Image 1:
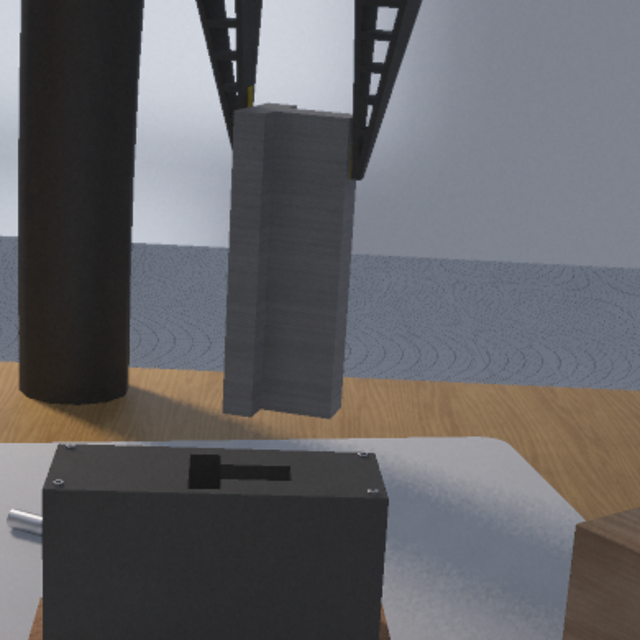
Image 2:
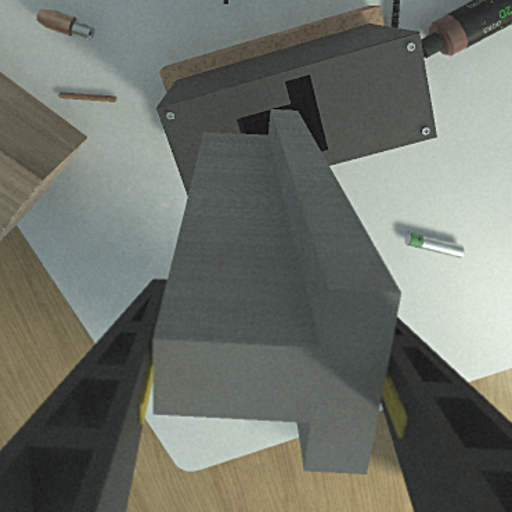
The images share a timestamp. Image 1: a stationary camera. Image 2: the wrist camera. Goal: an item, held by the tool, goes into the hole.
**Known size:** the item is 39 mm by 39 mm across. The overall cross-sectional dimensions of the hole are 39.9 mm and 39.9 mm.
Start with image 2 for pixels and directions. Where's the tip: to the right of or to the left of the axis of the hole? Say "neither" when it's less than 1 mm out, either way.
left
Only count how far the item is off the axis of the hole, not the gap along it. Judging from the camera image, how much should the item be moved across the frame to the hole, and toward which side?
17.1 mm toward the right
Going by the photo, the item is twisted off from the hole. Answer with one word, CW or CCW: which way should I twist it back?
CCW
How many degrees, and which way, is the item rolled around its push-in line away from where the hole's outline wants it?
19° clockwise.
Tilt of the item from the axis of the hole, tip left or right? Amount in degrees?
0°
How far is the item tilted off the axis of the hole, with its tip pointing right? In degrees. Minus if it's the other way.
0
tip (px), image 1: [287, 406]
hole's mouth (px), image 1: [240, 472]
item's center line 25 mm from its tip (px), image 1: [290, 343]
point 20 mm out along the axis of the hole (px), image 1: [242, 423]
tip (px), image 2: [248, 151]
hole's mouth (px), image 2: [279, 124]
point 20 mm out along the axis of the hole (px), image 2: [284, 137]
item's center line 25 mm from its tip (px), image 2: [250, 175]
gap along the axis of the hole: 27.7 mm
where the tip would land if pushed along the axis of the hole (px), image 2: [246, 131]
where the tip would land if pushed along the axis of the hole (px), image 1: [283, 474]
